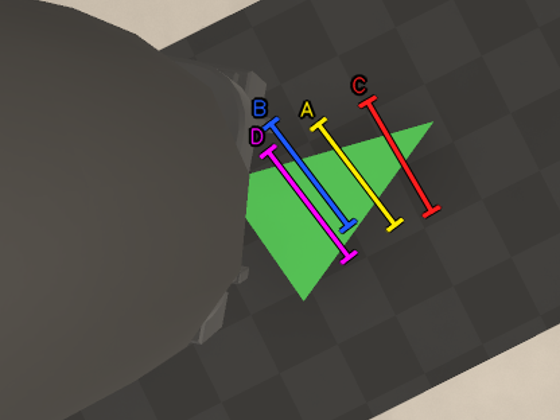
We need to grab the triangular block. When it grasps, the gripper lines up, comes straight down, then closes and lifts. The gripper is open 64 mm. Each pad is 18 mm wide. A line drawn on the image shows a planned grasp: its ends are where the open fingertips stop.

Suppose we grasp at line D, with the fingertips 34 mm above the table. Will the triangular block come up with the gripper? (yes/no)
yes
